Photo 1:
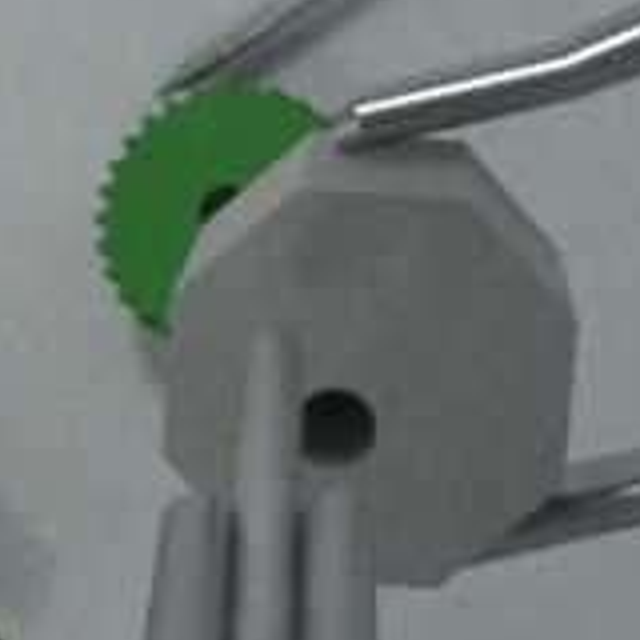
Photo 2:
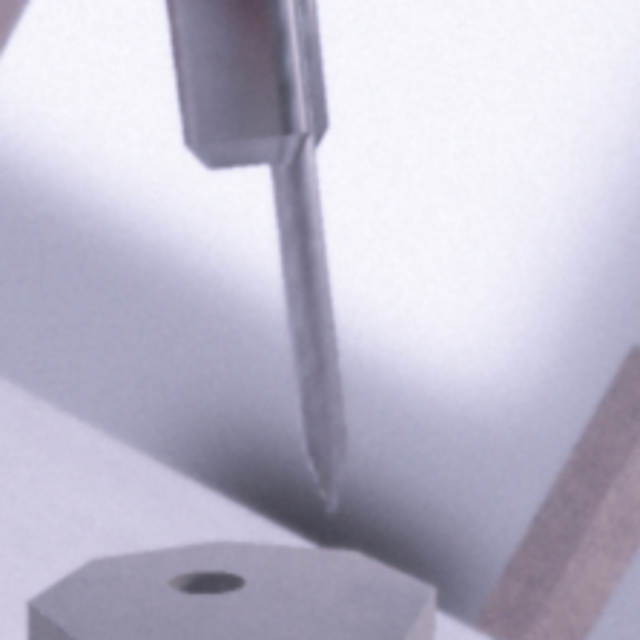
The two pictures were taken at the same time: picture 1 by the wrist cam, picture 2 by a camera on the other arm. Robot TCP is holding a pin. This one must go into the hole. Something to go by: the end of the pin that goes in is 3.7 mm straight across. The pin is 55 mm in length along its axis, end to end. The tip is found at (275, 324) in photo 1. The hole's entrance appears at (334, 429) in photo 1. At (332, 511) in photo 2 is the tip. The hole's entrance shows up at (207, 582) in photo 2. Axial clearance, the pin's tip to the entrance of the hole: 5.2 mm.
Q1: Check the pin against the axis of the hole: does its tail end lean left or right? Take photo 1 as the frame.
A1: right
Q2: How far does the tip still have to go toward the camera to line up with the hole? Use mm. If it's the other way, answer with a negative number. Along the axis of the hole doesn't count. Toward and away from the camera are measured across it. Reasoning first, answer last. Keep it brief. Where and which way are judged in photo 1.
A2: Photo 1: tip at (275, 324), hole at (334, 429)
Photo 2: tip at (332, 511), hole at (207, 582)
Let g be the gap along the axis, d the offset away from photo 1's camera, and s the offset to the right in photo 1
s ≈ -5.4 mm
In photo 1 it looks -6.4 mm out along the axis: 0.33 g + 0.94 d + 0.05 s = -6.4
In photo 2 it looks 5.3 mm out along the axis: 0.96 g + 0.13 d - 0.26 s = 5.3
Solving: g = 5.2 mm, d = -8.3 mm
Answer: -8.3
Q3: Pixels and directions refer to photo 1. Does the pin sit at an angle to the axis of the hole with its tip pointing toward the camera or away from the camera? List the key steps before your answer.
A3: If it were straight, the pin would be seen about 17° from end-on
It's seen about 22° from end-on
Its tail end leans 22 - 17 = 5° away from the camera, so its tip points toward the camera
Answer: toward
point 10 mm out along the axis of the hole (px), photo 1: (328, 479)
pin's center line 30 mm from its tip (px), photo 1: (266, 538)
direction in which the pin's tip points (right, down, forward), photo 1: [-0.05, -0.25, 0.97]
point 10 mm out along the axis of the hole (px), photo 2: (205, 456)
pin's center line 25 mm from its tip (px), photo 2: (296, 189)
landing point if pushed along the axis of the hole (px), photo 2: (331, 576)
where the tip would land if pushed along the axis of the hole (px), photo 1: (280, 303)
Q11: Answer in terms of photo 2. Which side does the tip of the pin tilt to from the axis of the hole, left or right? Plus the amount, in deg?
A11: right, 7°
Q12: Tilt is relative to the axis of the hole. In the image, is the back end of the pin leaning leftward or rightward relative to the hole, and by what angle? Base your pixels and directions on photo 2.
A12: Leftward, 7°
